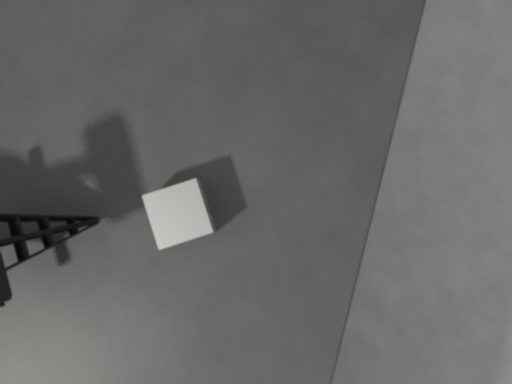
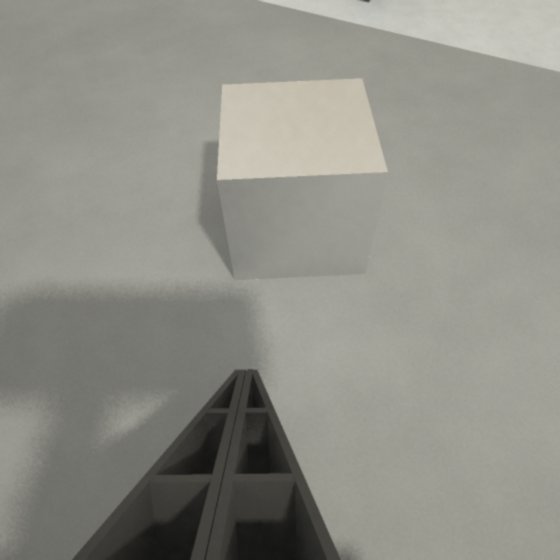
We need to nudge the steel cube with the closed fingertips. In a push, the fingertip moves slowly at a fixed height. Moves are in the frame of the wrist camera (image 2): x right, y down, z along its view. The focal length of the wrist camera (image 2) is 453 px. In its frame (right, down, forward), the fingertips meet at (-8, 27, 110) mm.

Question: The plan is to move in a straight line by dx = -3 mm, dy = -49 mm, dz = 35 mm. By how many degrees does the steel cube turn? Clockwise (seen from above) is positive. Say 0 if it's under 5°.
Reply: 23
